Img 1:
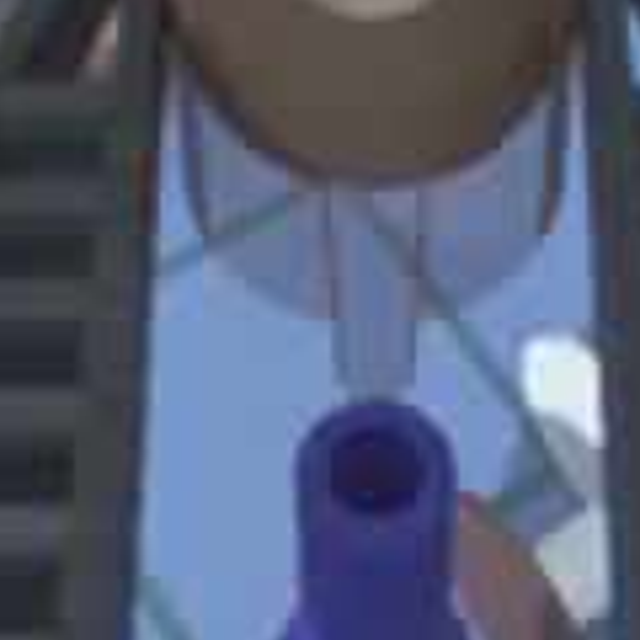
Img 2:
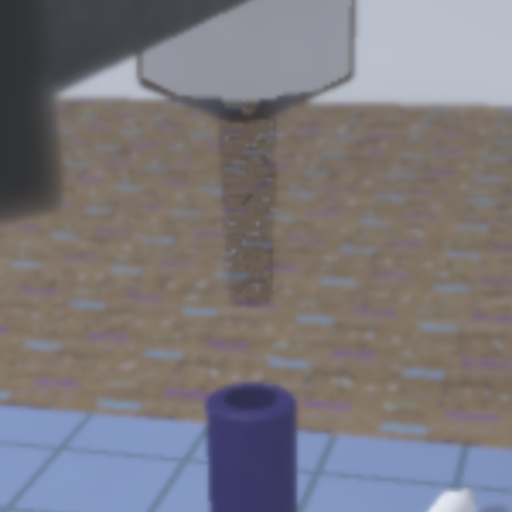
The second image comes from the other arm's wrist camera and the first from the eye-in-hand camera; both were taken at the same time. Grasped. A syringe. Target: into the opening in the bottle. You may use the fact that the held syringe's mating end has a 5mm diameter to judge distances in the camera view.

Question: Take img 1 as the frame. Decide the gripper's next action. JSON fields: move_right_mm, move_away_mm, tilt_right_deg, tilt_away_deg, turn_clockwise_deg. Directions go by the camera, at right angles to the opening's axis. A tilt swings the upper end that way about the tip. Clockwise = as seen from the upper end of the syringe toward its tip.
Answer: {"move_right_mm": 0.0, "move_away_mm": -0.1, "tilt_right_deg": 0, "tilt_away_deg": 0, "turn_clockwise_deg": 0}
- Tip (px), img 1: [375, 371]
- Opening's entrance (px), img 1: [375, 470]
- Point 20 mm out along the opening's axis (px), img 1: [375, 258]
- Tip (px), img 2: [250, 300]
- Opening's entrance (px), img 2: [250, 398]
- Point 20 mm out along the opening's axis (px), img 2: [247, 183]
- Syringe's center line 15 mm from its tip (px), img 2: [246, 128]
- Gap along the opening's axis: 9.6 mm
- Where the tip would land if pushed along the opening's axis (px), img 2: [251, 397]
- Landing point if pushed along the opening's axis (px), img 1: [375, 467]
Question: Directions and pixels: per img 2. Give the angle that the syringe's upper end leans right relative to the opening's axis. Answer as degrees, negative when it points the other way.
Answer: 0
